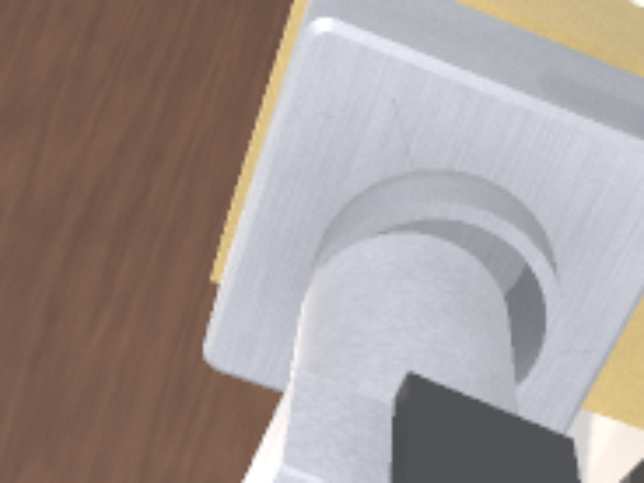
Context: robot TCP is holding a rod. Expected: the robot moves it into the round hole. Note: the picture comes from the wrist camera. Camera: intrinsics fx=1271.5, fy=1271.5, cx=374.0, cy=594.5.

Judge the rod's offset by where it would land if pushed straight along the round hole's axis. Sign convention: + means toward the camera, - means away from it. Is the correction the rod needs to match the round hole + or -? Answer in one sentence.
The correction is -.
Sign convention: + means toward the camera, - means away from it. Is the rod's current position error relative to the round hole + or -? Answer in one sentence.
The error is +.
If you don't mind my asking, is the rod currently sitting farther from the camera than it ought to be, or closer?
closer
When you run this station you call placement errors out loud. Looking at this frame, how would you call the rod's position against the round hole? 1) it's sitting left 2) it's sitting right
1
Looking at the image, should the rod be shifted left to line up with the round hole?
No
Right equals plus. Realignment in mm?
4.6 mm
